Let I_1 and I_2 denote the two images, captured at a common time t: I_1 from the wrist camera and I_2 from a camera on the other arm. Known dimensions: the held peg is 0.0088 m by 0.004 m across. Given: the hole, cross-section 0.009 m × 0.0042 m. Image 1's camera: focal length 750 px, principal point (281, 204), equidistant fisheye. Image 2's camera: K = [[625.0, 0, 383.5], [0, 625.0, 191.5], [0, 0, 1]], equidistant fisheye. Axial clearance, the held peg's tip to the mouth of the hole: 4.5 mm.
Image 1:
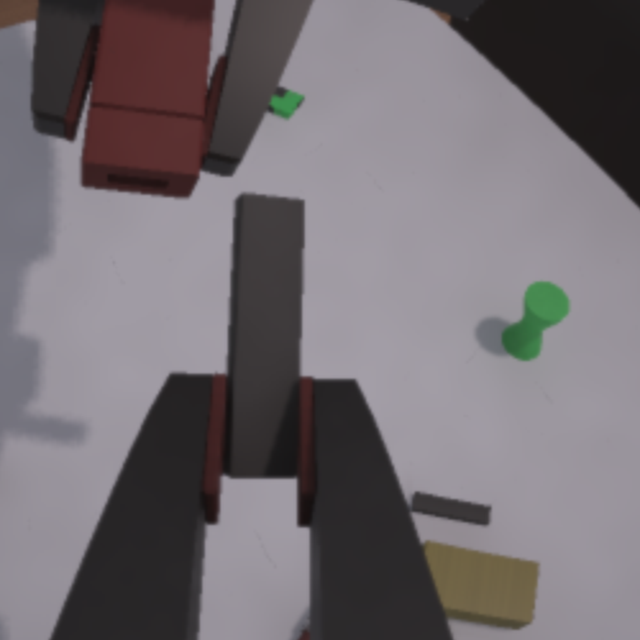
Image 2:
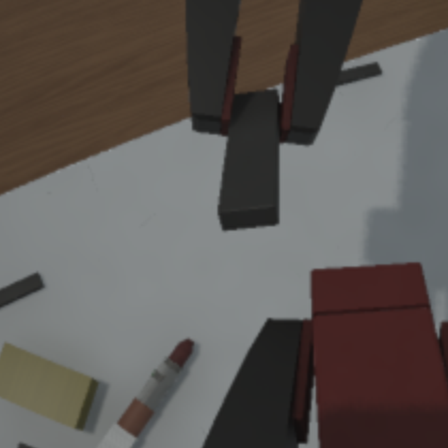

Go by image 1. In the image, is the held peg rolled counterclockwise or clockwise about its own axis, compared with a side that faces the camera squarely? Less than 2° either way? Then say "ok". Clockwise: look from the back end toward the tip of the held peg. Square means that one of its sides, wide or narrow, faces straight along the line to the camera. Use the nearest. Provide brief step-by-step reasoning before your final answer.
Across its tip, its midline runs from (237, 195) to (300, 203)
Square to the camera, that would run from (236, 198) to (302, 200)
So it's rolled about 16° clockwise
Final answer: Clockwise
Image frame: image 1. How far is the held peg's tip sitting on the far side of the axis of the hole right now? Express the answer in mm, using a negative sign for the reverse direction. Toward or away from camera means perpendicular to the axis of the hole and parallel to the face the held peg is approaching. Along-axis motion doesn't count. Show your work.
Image 1: tip at (269, 199), hole at (137, 181)
Image 2: tip at (248, 219), hole at (366, 292)
Let g be the gap along the axis, d the offset away from image 1's camera, and s the offset to the right in image 1
s ≈ 18.7 mm
In image 1 it looks 0.6 mm out along the axis: 0.95 g + 0.3 d - 0.03 s = 0.6
In image 2 it looks 12.8 mm out along the axis: 0.75 g - 0.65 d + 0.14 s = 12.8
Solving: g = 4.5 mm, d = -10.4 mm
Final answer: -10.4
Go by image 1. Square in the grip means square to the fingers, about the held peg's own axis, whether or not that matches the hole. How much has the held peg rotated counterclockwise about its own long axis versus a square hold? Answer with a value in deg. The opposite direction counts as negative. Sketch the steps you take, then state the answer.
Across its tip, its midline runs from (237, 195) to (300, 203)
Square in the fingers, that would run from (236, 198) to (302, 200)
So it's rolled about 16° clockwise
Final answer: -16
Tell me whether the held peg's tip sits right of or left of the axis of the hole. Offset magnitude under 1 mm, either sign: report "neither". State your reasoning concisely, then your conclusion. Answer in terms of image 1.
Tip at (269, 199), hole at (137, 181)
Gap along the axis ≈ 4.5 mm
Pushed straight in, it lands at (271, 167)
Its miss has a component of 132.0 px right
Scale that way ≈ 7.07 px/mm
Offset = 132.0 / 7.07 = 18.7 mm
Final answer: Right
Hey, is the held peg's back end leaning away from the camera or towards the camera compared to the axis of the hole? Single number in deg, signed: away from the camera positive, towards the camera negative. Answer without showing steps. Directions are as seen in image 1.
1
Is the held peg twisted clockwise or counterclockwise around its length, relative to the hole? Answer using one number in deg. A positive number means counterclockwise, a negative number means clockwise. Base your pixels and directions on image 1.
-3
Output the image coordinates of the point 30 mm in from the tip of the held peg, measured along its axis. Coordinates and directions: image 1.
(261, 427)
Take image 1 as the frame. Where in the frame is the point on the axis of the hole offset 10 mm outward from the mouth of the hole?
(131, 247)
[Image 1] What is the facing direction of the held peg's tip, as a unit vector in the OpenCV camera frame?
[0.03, -0.96, 0.26]
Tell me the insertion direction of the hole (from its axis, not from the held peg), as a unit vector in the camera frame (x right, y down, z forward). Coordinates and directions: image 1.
[0.04, -0.96, 0.29]
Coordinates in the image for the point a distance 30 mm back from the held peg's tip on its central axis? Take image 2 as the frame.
(255, 116)
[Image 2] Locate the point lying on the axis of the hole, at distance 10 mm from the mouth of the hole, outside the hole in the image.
(360, 249)
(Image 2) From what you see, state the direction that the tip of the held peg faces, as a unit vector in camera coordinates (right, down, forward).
[0.13, 0.61, -0.78]
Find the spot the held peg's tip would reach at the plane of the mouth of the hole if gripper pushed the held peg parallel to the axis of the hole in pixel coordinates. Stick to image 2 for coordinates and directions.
(246, 239)
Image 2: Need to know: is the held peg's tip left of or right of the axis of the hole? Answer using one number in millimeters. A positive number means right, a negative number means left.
-17.7
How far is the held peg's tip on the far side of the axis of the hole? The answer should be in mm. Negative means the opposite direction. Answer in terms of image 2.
-12.3
